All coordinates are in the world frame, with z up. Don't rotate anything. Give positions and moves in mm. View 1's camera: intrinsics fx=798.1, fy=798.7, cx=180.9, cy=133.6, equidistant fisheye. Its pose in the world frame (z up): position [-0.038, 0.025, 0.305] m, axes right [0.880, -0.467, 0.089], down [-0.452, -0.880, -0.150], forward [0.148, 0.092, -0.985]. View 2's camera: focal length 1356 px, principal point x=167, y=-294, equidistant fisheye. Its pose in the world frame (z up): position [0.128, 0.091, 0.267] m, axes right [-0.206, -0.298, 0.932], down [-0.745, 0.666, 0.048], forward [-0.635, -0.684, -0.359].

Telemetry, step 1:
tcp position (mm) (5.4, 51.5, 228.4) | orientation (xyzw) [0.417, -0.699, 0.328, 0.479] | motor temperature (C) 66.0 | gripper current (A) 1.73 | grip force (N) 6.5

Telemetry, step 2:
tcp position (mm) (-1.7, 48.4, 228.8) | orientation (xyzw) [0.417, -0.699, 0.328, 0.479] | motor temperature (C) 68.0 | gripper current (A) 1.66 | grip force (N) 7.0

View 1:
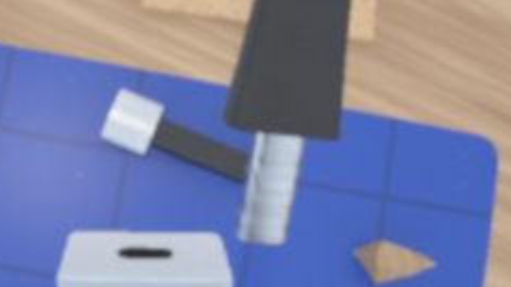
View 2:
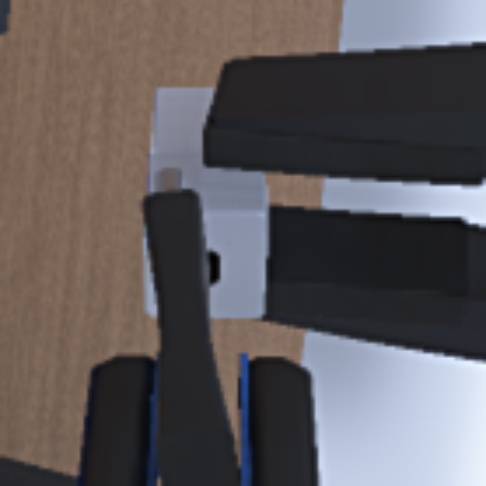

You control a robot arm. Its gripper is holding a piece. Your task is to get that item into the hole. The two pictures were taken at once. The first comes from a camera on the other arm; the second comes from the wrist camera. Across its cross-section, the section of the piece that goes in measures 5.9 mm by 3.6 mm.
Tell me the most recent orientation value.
[0.417, -0.699, 0.328, 0.479]
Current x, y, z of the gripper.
(-1.7, 48.4, 228.8)
